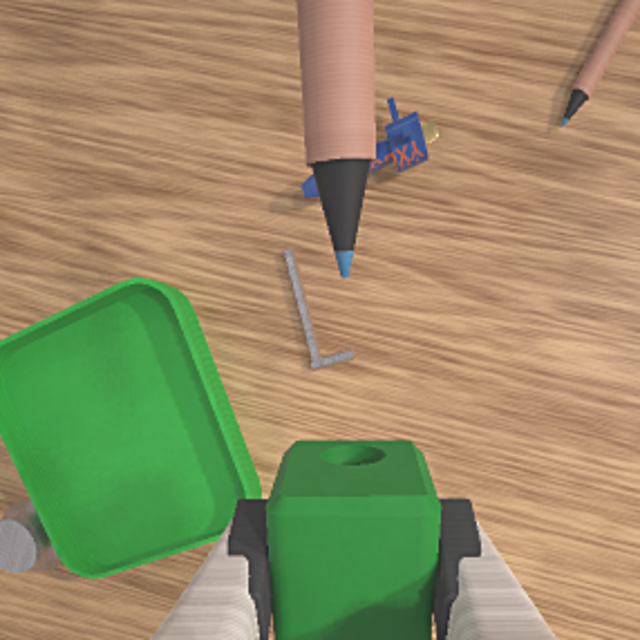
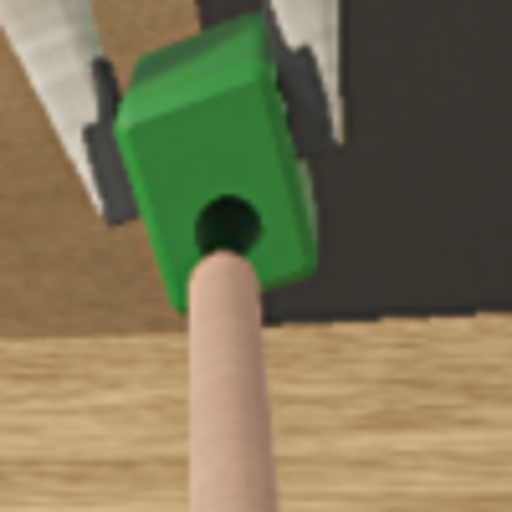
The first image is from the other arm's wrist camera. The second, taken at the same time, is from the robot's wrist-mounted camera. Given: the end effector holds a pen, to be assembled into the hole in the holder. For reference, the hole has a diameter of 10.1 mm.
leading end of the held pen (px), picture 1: (345, 278)
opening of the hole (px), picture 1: (352, 454)
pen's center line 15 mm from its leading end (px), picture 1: (339, 139)
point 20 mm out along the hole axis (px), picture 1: (353, 315)
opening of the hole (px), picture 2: (228, 232)
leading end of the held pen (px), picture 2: (222, 255)
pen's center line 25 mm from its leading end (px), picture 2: (225, 325)
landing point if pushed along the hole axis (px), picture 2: (226, 199)
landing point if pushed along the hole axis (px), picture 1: (345, 463)
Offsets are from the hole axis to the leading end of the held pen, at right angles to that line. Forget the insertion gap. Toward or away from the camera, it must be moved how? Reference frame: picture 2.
Away from the camera
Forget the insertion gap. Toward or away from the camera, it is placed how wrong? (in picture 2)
Too much toward the camera
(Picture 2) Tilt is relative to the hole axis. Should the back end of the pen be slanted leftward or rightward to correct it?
It should be slanted leftward.
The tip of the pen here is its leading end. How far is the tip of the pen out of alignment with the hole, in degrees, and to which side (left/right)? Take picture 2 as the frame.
2 degrees, left
